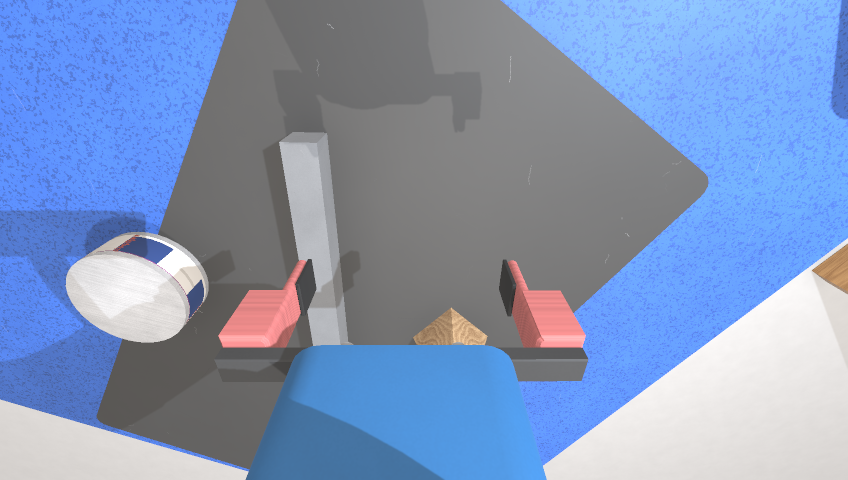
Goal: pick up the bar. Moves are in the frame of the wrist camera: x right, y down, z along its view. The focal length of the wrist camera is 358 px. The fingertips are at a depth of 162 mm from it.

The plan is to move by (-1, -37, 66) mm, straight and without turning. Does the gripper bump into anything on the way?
No
